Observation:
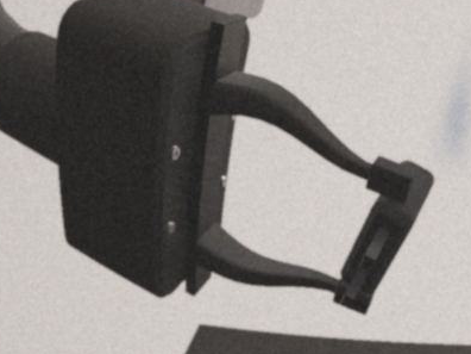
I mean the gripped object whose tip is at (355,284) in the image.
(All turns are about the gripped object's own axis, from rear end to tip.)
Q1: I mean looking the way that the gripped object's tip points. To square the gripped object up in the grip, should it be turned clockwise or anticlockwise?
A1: clockwise

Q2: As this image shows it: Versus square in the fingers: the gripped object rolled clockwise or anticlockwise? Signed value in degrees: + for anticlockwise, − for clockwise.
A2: -8
